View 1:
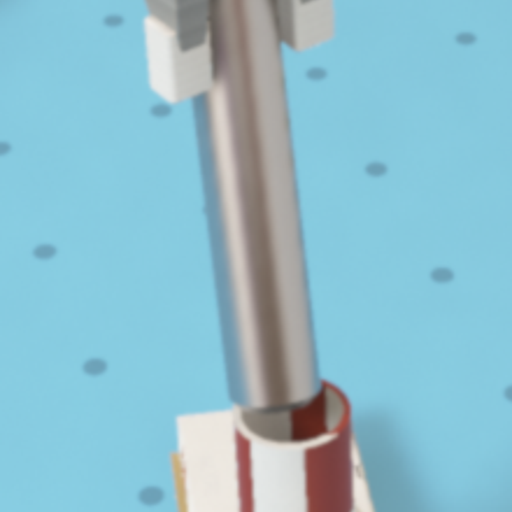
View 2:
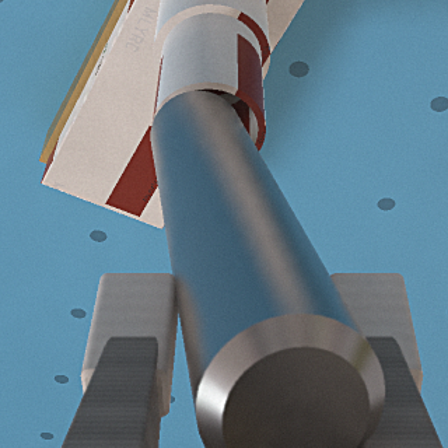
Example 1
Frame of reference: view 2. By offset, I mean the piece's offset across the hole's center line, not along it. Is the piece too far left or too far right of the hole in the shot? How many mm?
Left, 2.5 mm

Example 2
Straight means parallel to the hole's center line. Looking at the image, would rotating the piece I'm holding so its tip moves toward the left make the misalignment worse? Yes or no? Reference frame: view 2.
Yes

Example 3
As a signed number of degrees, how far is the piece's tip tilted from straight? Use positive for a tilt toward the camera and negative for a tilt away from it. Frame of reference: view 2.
-20°

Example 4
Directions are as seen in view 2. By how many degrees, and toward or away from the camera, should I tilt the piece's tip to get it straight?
20 degrees, toward the camera.

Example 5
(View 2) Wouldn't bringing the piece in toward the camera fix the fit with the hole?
No

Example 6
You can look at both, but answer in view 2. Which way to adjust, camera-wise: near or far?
Far.

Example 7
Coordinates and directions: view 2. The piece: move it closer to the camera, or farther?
Farther
